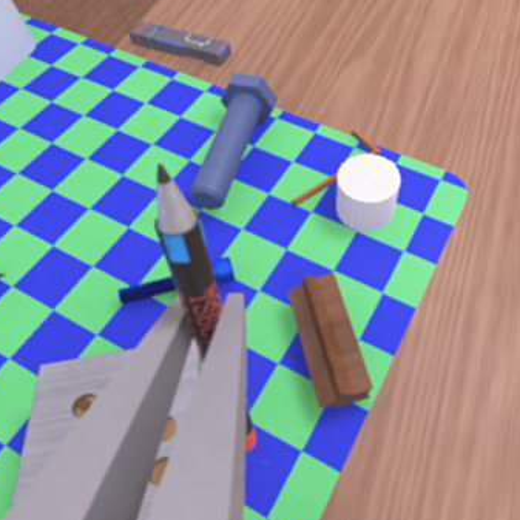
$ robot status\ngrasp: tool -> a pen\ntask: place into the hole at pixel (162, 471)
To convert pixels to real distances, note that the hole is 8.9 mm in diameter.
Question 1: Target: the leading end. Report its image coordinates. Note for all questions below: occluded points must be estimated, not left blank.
(244, 441)
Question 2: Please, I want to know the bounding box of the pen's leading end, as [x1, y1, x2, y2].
[235, 432, 253, 450]
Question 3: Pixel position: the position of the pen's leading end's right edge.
(253, 441)
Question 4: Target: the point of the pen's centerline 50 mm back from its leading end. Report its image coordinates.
(219, 360)
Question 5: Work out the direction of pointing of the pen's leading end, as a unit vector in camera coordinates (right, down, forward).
[0.00, 0.70, 0.71]
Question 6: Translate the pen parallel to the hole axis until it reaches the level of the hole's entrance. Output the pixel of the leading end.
(245, 442)
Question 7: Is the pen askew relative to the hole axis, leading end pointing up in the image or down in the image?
down
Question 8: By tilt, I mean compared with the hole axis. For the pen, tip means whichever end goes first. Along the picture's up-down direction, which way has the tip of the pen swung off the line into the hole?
Downward
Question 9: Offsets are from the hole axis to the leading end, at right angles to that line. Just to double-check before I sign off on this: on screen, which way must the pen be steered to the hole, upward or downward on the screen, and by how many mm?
Downward, 8.8 mm
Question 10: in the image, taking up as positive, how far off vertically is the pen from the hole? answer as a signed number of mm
+8.8 mm
